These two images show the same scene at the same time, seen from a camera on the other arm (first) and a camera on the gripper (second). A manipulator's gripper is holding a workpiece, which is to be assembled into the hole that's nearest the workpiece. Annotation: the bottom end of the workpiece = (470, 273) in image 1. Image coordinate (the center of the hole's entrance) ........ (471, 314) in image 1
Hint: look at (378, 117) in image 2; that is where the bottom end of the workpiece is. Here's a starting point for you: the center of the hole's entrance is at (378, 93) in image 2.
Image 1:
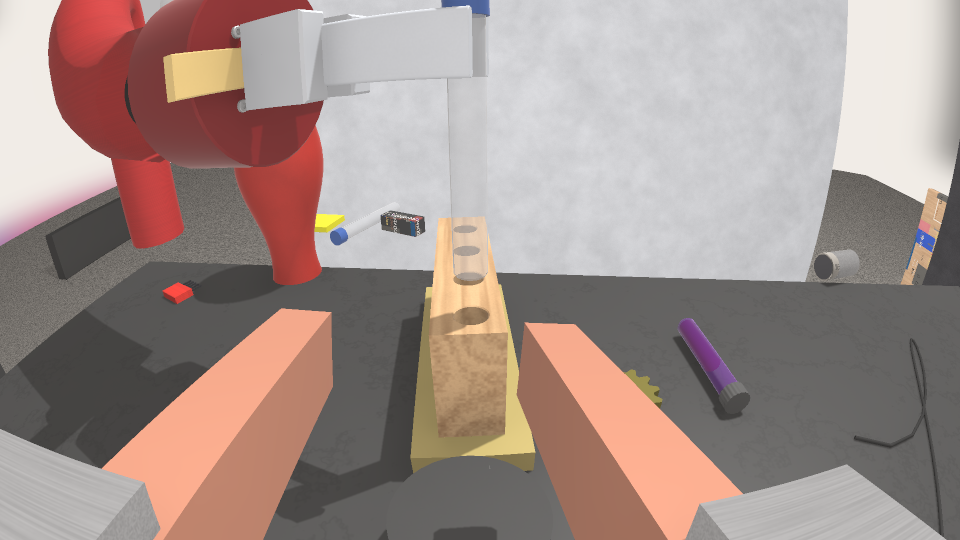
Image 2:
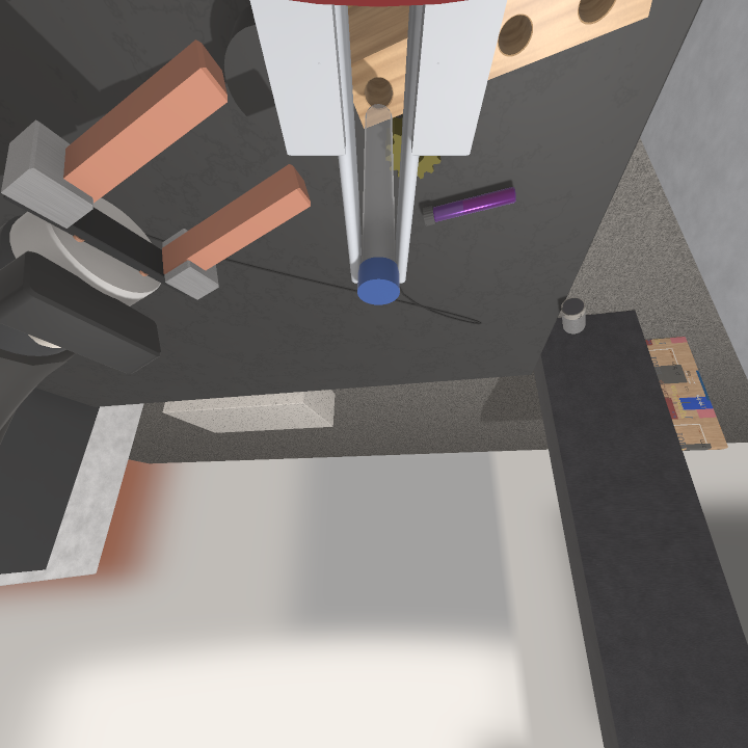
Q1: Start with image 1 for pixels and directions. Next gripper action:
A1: It's lined up and straight, so slide it straight in.
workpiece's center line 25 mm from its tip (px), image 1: (469, 208)
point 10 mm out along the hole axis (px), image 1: (470, 292)
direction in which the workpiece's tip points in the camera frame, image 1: [0.01, 0.90, 0.43]
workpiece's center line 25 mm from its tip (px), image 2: (378, 152)
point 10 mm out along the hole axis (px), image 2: (378, 106)
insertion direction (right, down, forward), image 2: [0.00, -0.92, 0.40]
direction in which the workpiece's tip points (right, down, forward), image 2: [0.00, -0.92, 0.40]
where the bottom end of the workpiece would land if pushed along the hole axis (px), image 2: (378, 94)
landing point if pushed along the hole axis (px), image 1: (471, 315)
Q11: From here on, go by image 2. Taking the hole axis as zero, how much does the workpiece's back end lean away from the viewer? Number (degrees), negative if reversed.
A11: 0
